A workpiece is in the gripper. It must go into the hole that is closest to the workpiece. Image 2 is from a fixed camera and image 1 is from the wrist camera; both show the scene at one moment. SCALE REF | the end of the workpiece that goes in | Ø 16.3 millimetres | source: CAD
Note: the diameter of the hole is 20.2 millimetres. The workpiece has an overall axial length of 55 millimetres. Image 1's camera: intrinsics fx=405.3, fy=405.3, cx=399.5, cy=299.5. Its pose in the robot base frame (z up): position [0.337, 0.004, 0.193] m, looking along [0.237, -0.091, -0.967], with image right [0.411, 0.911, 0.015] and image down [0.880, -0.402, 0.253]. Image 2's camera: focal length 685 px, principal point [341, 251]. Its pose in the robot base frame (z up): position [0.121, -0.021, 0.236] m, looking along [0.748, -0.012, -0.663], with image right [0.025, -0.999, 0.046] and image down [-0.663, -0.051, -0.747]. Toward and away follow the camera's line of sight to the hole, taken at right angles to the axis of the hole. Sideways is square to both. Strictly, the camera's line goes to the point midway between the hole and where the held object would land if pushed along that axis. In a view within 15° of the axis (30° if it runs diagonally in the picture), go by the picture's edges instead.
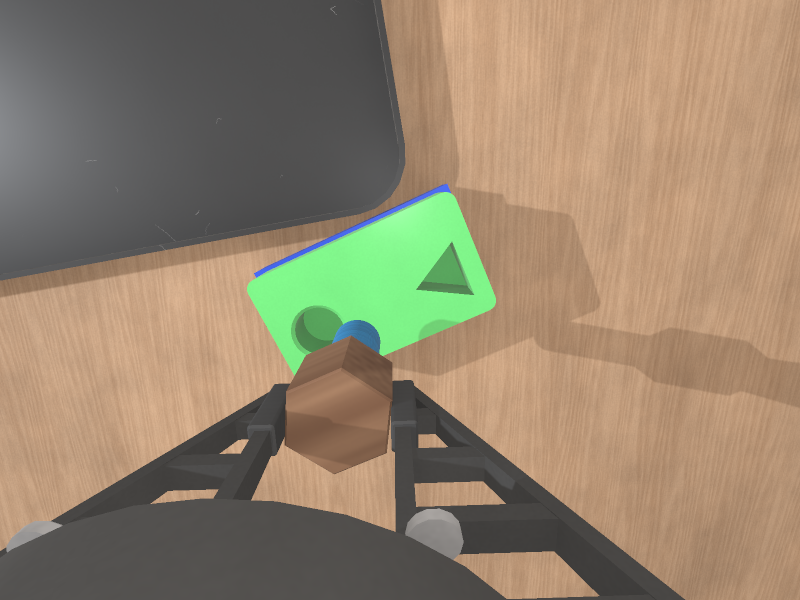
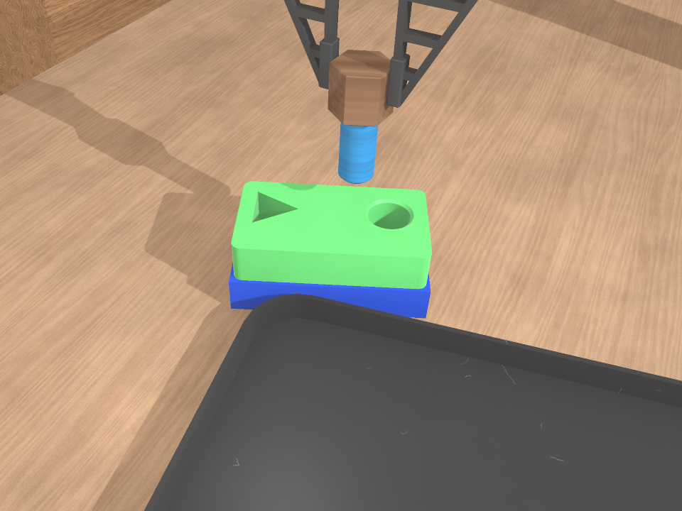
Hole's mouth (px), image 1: [319, 332]
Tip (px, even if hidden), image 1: [357, 340]
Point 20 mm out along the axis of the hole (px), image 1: [309, 350]
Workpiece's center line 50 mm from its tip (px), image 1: [340, 412]
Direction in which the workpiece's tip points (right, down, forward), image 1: [-0.02, -0.25, 0.97]
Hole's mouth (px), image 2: [389, 213]
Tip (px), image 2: [355, 174]
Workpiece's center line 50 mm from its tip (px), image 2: [363, 74]
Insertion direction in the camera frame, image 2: [-0.05, 0.75, 0.66]
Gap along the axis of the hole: 18.2 mm
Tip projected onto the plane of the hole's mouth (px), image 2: [353, 206]
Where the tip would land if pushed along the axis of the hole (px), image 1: [361, 324]
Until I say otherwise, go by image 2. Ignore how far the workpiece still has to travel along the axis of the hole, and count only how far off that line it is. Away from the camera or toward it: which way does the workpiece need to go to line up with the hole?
toward
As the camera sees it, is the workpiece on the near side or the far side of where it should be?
the far side
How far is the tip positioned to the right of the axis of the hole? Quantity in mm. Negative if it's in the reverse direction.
-17.3
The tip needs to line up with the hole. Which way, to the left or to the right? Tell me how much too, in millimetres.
Right, 17.3 mm
